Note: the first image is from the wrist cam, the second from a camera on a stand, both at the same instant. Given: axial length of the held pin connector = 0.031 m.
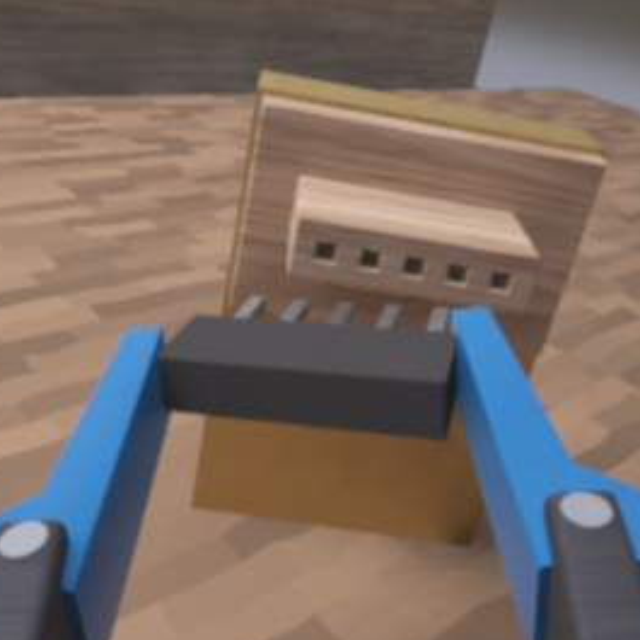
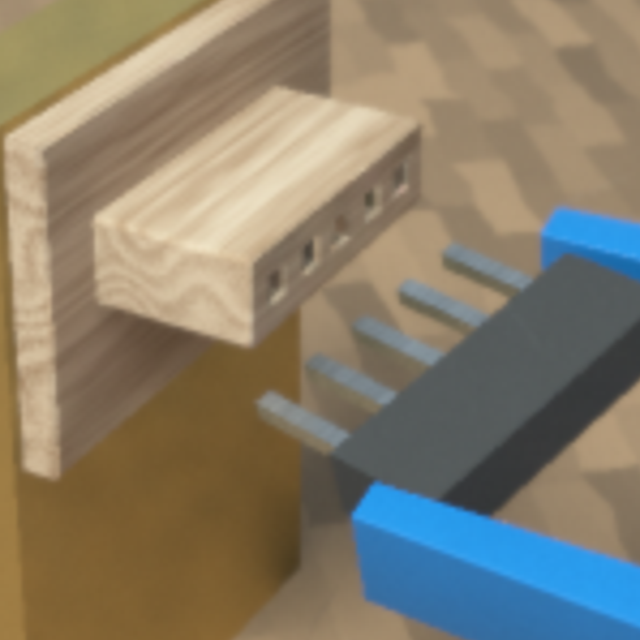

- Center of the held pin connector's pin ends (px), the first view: (347, 308)
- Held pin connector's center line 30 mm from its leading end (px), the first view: (295, 395)
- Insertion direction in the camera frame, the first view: [0.00, -0.40, 0.92]

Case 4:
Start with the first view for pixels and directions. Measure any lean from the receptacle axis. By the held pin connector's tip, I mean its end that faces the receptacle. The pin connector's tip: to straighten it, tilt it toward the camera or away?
Toward, by 7°.
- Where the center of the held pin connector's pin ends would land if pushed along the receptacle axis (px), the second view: (296, 309)

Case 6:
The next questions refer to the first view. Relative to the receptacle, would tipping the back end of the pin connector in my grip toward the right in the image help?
Yes
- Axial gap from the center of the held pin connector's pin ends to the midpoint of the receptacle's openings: 8.6 mm
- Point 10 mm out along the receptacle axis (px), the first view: (421, 293)

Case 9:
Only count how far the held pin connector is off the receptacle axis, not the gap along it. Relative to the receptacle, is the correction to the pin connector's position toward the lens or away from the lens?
Toward the lens

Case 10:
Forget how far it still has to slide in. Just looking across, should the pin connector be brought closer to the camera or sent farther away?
closer
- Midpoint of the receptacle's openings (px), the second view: (342, 229)

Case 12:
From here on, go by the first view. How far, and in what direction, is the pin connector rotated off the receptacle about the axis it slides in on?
14 degrees counterclockwise

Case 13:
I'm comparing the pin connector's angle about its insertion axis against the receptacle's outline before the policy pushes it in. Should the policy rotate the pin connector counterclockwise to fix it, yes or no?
No.
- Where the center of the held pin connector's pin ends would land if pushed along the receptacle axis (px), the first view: (345, 285)
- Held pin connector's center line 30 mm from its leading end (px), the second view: (552, 424)
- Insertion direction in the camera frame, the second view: [-0.88, -0.23, 0.43]

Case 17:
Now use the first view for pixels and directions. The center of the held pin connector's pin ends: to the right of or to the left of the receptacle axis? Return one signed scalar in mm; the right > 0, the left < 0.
-12.6

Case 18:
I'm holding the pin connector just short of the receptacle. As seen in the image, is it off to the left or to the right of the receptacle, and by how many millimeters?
To the left, 12.6 mm
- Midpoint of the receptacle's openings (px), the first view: (414, 267)
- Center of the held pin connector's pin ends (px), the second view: (359, 327)
